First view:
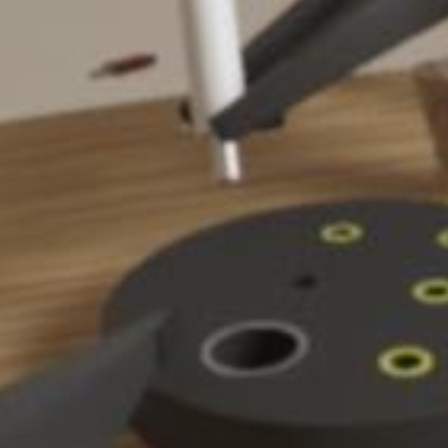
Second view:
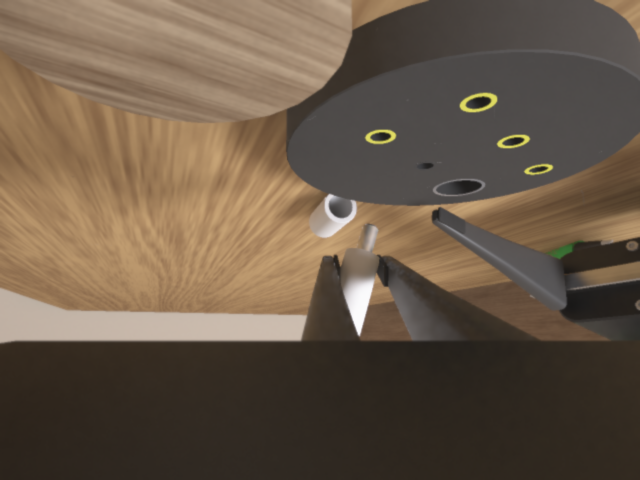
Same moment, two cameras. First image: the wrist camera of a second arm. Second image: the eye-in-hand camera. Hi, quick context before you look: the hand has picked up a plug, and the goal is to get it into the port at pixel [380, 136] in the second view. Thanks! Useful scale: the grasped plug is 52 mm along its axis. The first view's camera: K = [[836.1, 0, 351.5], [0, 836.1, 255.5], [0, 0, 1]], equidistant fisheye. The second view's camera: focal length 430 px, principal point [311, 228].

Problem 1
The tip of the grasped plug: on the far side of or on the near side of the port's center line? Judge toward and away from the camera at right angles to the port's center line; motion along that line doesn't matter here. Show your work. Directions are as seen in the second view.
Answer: The second view: tip at [371, 226], port at [380, 136]
The first view: tip at [228, 182], port at [341, 232]
Let g be the gap along the axis, d the offset away from the second view's camera, and s the offset to the right in the second view
s ≈ -4.1 mm
In the second view it looks 29.8 mm out along the axis: 0.9 g + 0.44 d + 0.01 s = 29.8
In the first view it looks -23.8 mm across the axis (right is positive): -0.76 d + 0.65 s = -23.8
Solving: g = 19.6 mm, d = 27.8 mm
=> Far side

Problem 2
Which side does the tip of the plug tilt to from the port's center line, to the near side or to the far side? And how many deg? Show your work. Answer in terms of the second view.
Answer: If it were straight, the plug would be seen about 75° from end-on
It's seen about 67° from end-on
Its back end leans 75 - 67 = 8° to the near side, so its tip points to the far side
=> 8 degrees to the far side

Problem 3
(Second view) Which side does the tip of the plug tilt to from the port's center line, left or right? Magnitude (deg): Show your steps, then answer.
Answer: Tip at [371, 226]
20 mm back along its center line: [355, 280]
If it were straight, that would be at [373, 284]
The difference has a component of 17.2 px left
At about 3.05 px/mm, that's 17.2 / 3.05 = 5.6 mm
Its back end leans asin(5.6 / 20) = 16° that way, so its tip points right
=> 16 degrees right
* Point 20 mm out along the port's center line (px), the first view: [336, 153]
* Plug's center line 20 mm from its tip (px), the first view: [216, 92]
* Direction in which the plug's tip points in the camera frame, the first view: [0.14, 0.99, 0.09]
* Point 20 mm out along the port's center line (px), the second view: [383, 201]
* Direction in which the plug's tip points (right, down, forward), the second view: [0.30, -0.89, 0.34]
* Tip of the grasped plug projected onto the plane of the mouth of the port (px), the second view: [369, 173]
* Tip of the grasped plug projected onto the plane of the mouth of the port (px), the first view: [238, 264]
